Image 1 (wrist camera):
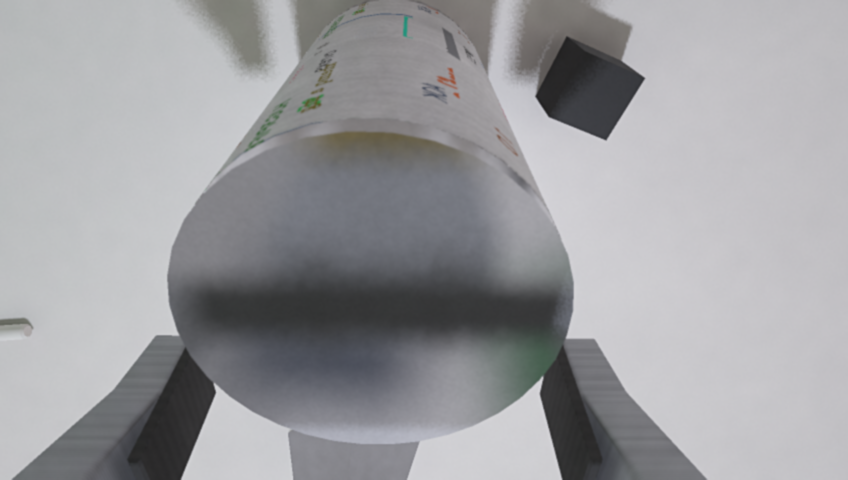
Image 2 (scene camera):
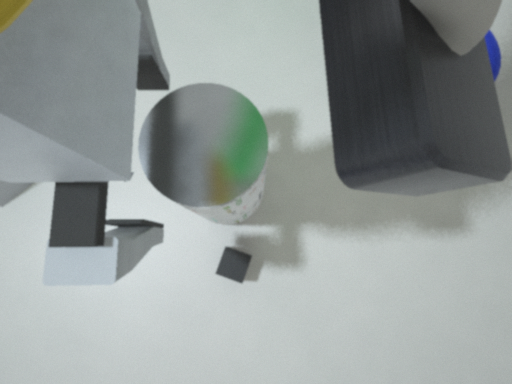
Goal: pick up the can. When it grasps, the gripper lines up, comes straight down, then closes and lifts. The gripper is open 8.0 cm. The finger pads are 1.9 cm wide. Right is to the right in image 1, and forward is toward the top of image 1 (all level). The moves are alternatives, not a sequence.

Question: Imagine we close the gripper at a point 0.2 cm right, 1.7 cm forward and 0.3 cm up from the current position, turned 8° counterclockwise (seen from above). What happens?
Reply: It's held firmly, and lifts cleanly.

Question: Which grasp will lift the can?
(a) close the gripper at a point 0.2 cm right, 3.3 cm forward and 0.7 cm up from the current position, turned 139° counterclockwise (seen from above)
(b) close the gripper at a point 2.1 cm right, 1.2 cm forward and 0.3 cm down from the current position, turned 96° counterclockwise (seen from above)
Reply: (a)

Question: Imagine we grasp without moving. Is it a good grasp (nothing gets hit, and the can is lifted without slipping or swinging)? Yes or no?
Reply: No
